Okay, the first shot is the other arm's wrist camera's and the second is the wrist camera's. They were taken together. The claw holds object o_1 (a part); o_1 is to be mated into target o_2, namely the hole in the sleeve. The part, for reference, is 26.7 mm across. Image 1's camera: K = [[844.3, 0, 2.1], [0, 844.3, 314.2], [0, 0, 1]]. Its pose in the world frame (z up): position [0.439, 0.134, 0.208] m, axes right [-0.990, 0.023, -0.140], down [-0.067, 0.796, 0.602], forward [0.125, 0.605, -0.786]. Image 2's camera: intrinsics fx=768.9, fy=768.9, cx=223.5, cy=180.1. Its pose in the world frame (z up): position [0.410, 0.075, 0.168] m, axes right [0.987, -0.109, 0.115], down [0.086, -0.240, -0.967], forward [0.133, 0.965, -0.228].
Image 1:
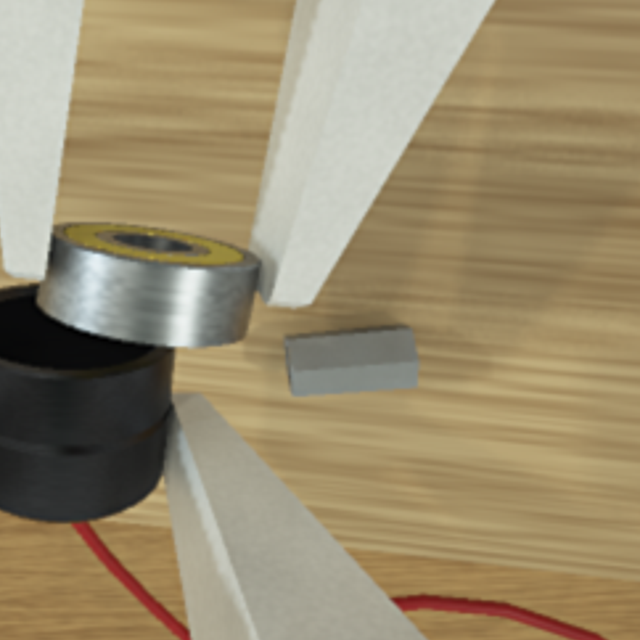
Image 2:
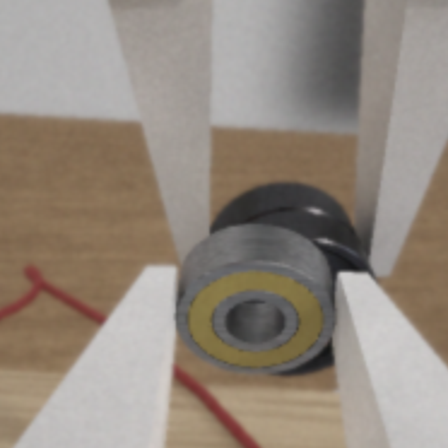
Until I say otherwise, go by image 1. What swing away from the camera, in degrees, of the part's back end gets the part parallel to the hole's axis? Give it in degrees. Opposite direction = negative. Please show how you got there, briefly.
If it were straight, the part would be seen about 67° from end-on
It's seen about 76° from end-on
Its back end leans 76 - 67 = 9° away from the camera, so its leading end points toward the camera
Final answer: -9
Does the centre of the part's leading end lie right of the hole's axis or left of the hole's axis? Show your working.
Leading end at (140, 313), hole at (61, 323)
Gap along the axis ≈ 6.9 mm
Pushed straight in, it lands at (136, 361)
Its miss has a component of 76.9 px right
Scale that way ≈ 7.32 px/mm
Offset = 76.9 / 7.32 = 10.5 mm
Final answer: right
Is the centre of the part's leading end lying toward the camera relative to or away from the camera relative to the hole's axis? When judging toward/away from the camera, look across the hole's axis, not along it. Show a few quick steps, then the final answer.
Image 1: leading end at (140, 313), hole at (61, 323)
Image 2: leading end at (254, 283), hole at (296, 311)
Let g be the gap along the axis, d the offset away from image 1's camera, and s the offset to the right in image 1
s ≈ 10.5 mm
In image 1 it looks 1.7 mm out along the axis: 0.91 g + 0.41 d - 0.02 s = 1.7
In image 2 it looks -6.5 mm out along the axis: 0.62 g + 0.73 d - 0.29 s = -6.5
Solving: g = 6.9 mm, d = -10.6 mm
Final answer: toward
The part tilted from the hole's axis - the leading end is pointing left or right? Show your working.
Leading end at (140, 313)
10 mm back along its center line: (153, 236)
If it were straight, that would be at (147, 239)
The difference has a component of 7.0 px right
At about 8.18 px/mm, that's 7.0 / 8.18 = 0.9 mm
Its back end leans asin(0.9 / 10) = 5° that way, so its leading end points left
Final answer: left
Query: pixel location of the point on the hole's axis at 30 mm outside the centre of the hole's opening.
(71, 112)
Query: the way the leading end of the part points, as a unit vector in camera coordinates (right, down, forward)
[-0.12, 0.96, 0.27]
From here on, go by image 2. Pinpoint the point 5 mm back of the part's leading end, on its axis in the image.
(255, 303)
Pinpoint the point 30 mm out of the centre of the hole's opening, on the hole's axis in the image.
(328, 429)
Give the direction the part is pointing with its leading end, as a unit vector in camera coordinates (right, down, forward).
[0.03, -0.58, 0.81]
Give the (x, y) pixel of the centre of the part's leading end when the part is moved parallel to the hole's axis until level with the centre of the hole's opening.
(250, 261)
